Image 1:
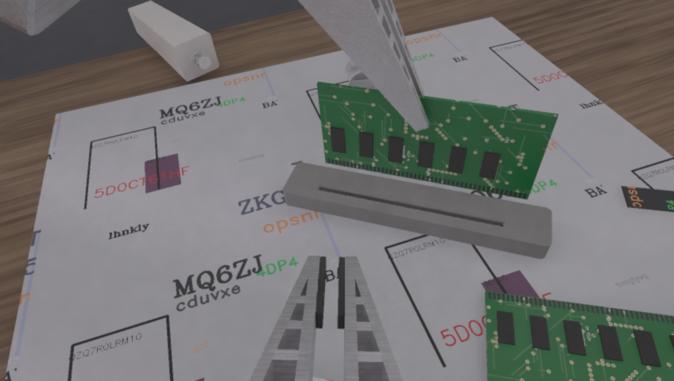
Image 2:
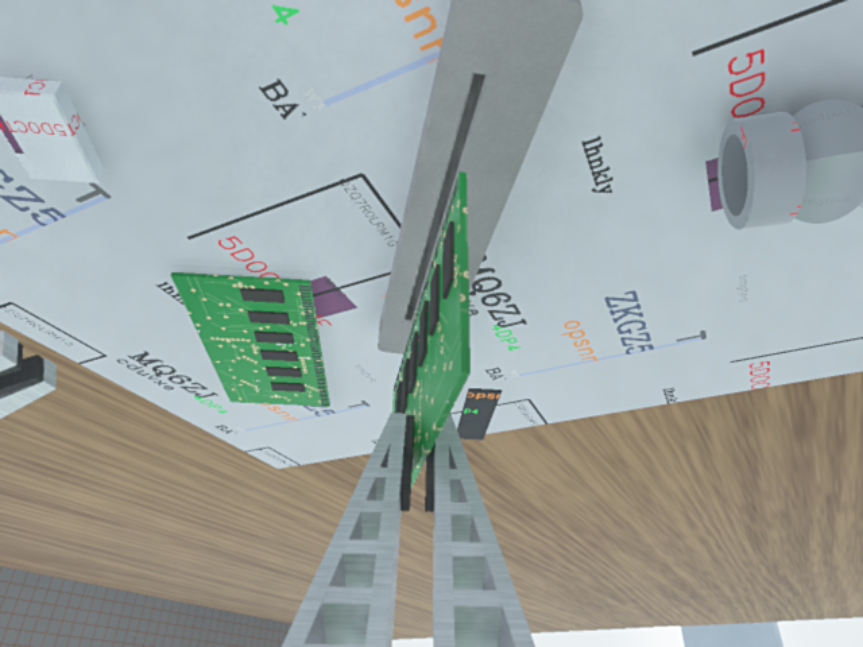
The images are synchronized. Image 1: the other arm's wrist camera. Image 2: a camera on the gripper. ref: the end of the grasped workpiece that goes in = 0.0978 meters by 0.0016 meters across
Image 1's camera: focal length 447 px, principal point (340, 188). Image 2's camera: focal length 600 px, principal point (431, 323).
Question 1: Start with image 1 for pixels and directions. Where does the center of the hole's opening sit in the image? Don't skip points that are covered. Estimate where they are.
(406, 204)

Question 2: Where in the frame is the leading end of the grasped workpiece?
(421, 179)

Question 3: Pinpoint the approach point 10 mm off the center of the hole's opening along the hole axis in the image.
(407, 191)

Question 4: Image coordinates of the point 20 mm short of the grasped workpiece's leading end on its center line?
(424, 148)

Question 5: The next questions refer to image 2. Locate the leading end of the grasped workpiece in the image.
(421, 305)

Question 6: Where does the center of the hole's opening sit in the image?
(435, 227)

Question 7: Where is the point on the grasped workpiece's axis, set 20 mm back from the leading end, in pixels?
(419, 369)

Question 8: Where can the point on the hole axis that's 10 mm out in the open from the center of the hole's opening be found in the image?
(435, 254)

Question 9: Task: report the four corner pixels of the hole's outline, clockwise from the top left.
(472, 80), (483, 83), (412, 319), (405, 318)

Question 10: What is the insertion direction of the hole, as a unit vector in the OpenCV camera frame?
[0.02, -0.83, 0.56]

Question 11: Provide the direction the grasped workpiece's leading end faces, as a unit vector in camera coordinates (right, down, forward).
[0.02, -0.83, 0.56]

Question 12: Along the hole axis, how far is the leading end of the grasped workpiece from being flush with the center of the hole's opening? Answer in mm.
23 mm

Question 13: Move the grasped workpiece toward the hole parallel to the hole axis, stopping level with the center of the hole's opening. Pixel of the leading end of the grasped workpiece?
(423, 241)

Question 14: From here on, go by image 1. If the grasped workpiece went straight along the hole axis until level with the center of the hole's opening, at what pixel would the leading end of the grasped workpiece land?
(417, 210)

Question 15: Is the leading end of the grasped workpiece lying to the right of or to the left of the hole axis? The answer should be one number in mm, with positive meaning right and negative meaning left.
6

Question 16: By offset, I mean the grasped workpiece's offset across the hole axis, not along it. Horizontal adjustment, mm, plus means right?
-6 mm

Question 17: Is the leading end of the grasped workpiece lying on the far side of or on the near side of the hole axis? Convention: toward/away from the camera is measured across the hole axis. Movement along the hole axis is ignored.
near side

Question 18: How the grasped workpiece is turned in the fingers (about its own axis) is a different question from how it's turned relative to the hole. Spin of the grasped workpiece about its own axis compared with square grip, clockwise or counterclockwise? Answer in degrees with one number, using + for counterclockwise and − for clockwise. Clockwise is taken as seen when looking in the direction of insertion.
-10.2

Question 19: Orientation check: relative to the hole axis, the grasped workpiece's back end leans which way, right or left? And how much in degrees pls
0.0°

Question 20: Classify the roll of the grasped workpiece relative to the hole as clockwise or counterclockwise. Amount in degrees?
0.1° counterclockwise
